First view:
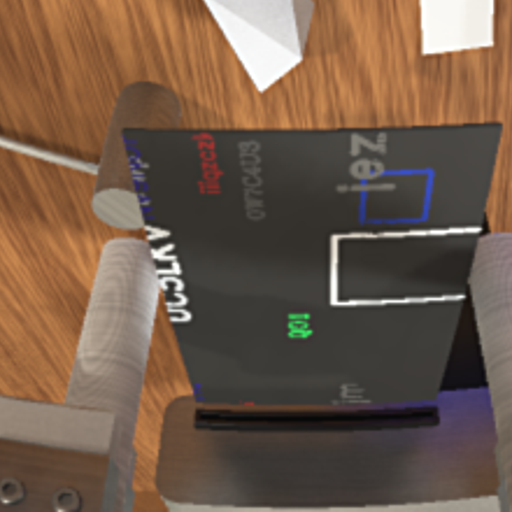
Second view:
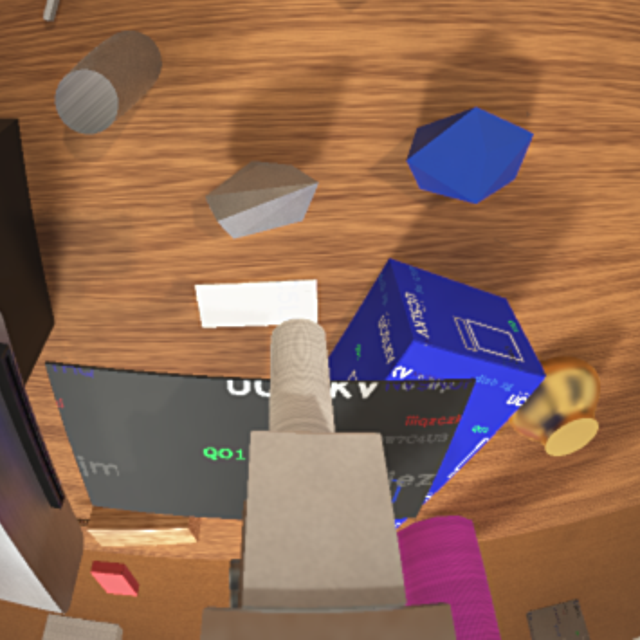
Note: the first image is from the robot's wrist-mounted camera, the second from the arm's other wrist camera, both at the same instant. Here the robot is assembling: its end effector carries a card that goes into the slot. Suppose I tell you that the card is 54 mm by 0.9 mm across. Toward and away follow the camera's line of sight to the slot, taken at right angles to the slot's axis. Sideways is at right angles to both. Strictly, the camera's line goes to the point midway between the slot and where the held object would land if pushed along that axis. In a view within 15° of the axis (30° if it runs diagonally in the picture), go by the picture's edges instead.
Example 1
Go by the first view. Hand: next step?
It's lined up and straight, so push it straight in.
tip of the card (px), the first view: [316, 404]
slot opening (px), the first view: [316, 418]
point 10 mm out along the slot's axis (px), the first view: [316, 401]
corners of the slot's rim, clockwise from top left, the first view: [204, 413], [428, 410], [429, 416], [204, 418]
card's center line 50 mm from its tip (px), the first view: [314, 281]
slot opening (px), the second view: [37, 439]
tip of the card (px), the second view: [70, 444]
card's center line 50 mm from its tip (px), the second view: [288, 462]
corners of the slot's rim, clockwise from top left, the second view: [9, 357], [62, 496], [61, 500], [7, 362]
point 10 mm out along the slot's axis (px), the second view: [76, 445]
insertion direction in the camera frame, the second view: [-1.00, -0.05, -0.01]
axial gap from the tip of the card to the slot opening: 8.5 mm
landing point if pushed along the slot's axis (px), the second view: [37, 439]
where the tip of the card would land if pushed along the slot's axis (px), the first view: [316, 418]
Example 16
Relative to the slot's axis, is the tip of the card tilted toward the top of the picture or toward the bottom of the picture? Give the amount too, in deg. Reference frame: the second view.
0°
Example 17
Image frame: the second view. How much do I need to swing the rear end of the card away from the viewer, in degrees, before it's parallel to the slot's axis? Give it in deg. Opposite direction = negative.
0
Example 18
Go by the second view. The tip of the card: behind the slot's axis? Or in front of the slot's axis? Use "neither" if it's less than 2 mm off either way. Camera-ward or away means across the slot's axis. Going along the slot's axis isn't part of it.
neither
